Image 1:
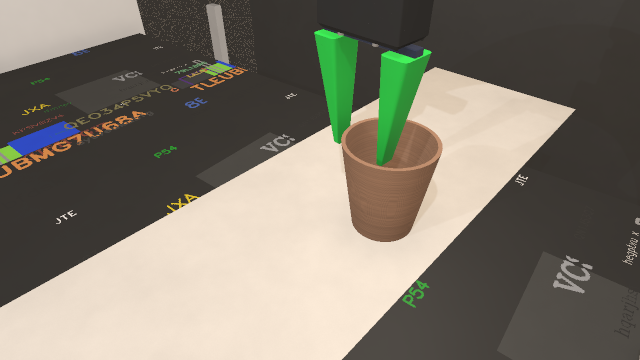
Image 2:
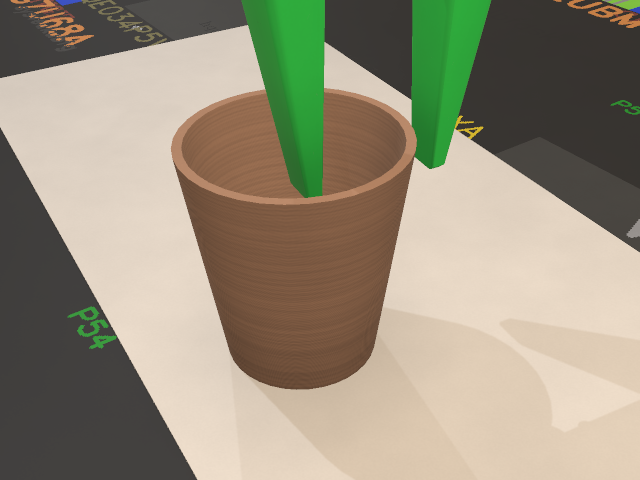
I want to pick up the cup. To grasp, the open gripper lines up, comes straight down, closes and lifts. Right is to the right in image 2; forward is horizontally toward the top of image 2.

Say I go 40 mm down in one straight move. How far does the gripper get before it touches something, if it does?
All the way
